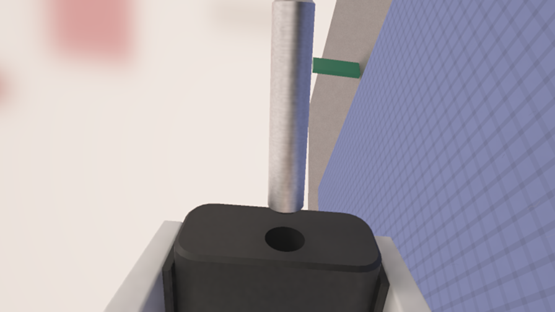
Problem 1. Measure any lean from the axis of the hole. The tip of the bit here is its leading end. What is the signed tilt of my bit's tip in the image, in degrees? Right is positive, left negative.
3°
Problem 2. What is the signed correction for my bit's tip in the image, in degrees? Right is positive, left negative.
-3°
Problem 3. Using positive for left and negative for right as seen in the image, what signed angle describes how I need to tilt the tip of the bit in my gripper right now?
3°
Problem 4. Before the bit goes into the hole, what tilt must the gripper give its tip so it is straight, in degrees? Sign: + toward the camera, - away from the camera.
-5°
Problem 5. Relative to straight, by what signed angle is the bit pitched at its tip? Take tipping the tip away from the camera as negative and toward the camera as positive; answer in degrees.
+5°
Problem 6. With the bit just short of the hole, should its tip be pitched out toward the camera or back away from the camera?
Back away from the camera
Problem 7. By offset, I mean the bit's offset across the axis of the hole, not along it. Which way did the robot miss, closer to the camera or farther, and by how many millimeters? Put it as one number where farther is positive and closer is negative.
+5 mm
